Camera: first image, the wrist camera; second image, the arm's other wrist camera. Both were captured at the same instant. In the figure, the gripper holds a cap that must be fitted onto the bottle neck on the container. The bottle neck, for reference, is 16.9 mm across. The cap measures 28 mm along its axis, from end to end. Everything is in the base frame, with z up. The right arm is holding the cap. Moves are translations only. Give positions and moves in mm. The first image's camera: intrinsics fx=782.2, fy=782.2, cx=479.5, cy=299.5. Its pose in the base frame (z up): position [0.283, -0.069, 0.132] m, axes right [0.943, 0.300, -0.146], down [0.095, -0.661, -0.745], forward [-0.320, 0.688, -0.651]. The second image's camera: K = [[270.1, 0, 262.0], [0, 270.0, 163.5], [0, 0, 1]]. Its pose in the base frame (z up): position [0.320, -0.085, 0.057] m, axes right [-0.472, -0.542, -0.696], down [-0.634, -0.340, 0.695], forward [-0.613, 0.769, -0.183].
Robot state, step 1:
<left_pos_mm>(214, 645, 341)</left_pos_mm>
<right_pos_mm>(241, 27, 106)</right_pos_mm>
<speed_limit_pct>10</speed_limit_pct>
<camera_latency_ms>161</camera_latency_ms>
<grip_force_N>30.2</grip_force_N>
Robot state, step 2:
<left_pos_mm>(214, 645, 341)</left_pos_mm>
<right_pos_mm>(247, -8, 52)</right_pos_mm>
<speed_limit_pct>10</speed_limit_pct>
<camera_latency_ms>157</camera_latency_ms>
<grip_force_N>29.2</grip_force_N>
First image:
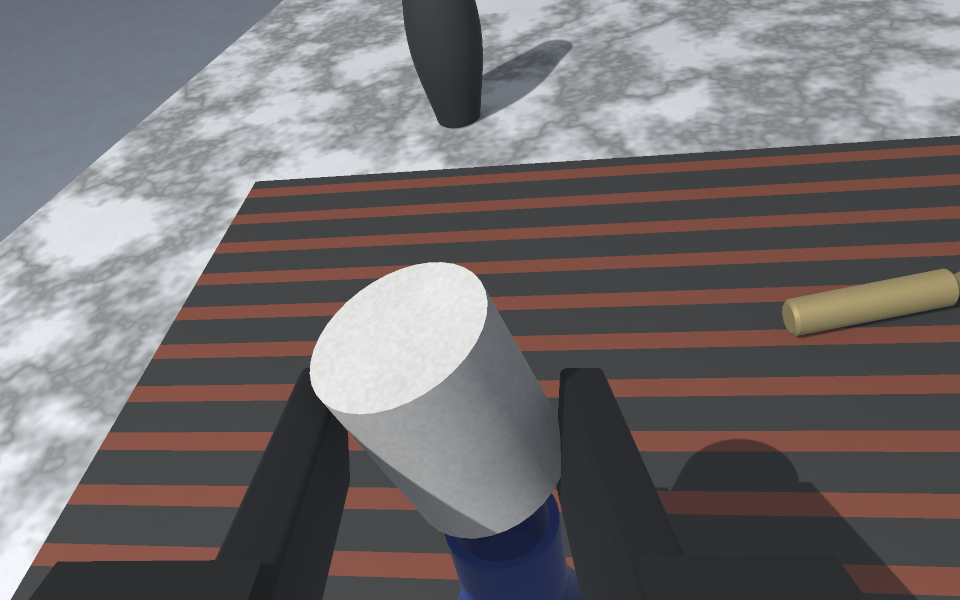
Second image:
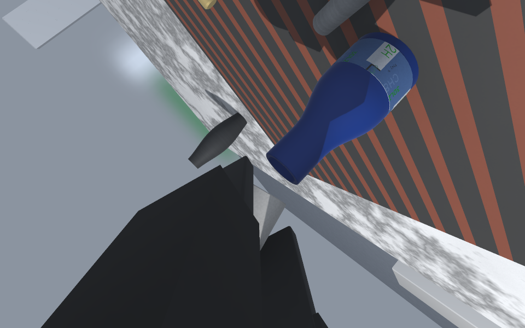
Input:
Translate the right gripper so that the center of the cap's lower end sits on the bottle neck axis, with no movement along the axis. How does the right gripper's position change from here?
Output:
(1, -2, 0)
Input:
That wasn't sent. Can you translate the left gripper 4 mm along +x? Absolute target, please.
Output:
(218, 645, 341)
